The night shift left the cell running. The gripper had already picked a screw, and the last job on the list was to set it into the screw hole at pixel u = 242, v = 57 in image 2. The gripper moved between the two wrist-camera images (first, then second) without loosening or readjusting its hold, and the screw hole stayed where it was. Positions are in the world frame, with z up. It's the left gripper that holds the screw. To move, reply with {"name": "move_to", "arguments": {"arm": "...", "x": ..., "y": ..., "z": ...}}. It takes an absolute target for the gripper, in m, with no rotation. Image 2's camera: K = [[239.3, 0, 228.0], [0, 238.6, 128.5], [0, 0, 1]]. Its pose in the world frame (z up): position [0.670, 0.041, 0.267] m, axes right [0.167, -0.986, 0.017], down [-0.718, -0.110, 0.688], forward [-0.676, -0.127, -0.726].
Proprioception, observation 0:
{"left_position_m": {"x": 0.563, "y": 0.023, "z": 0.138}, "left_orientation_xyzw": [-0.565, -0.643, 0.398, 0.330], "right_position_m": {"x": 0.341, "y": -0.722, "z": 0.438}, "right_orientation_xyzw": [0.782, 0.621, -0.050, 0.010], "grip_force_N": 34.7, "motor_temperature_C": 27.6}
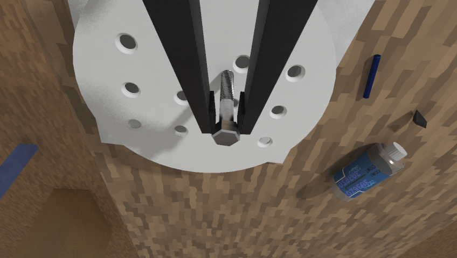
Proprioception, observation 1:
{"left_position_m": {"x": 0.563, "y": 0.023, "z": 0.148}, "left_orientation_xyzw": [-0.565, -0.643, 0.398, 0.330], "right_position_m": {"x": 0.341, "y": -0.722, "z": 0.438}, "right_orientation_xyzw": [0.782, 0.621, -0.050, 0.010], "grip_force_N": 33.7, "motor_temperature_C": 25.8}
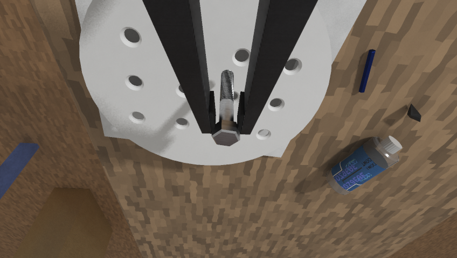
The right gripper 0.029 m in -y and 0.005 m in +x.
{"name": "move_to", "arguments": {"arm": "right", "x": 0.346, "y": -0.751, "z": 0.438}}
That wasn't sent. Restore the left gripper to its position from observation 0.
{"name": "move_to", "arguments": {"arm": "left", "x": 0.563, "y": 0.023, "z": 0.138}}
